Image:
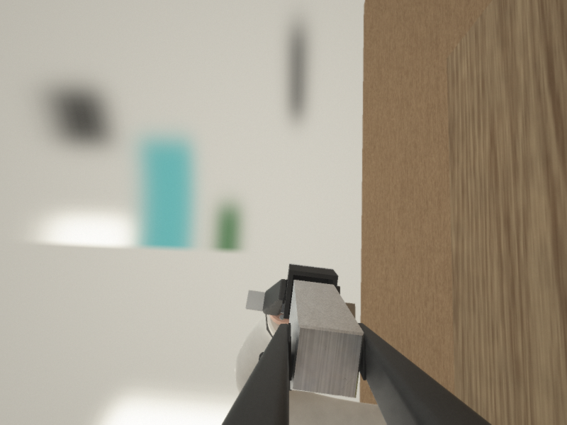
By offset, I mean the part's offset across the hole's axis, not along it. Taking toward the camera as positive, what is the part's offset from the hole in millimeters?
2.8 mm

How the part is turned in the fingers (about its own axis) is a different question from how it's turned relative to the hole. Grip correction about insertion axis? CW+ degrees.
-8°

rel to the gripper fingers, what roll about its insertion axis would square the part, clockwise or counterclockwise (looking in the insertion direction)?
counterclockwise

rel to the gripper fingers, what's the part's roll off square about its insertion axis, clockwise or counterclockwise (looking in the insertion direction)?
clockwise
